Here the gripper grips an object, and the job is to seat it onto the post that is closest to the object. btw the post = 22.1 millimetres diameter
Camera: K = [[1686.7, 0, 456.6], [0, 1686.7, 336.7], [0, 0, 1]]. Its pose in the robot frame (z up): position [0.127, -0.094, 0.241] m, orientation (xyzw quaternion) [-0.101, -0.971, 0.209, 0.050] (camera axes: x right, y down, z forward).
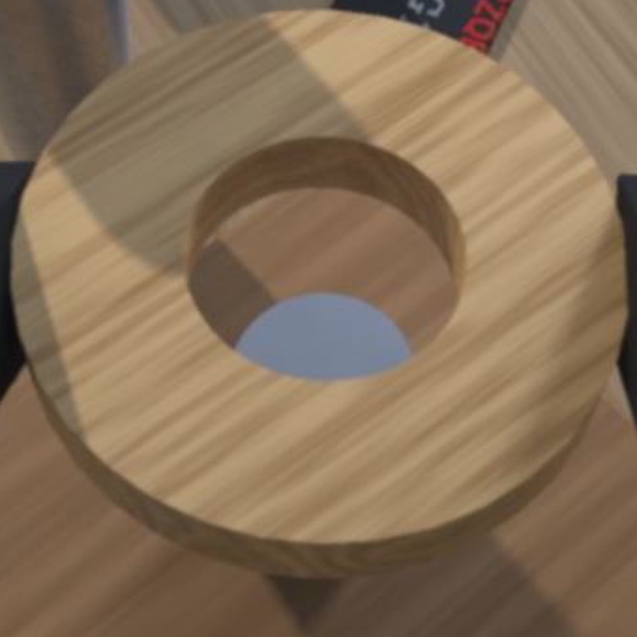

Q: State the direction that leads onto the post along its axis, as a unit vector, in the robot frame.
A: [0.00, 0.00, -1.00]

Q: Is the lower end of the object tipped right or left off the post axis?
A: Left

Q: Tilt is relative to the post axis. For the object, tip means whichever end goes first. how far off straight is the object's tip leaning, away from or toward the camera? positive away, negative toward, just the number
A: -3.2°

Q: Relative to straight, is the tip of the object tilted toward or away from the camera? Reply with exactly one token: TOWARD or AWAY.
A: TOWARD

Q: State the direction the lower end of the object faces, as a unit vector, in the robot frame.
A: [0.06, 0.05, -1.00]

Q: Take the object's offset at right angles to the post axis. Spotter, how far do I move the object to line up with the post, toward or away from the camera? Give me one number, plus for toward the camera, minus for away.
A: -1.0 mm

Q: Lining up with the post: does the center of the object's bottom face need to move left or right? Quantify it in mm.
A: 0.4 mm left
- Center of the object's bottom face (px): (322,301)
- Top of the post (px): (322,376)
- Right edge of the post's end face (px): (415,372)
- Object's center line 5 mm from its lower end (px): (324,278)
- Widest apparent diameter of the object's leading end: 587 px
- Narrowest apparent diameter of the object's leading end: 510 px
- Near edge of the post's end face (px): (325,463)
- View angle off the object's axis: 29.2°
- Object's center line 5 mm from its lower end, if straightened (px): (322,280)
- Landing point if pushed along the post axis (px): (326,384)
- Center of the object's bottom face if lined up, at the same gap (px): (318,293)
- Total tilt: 4.5°
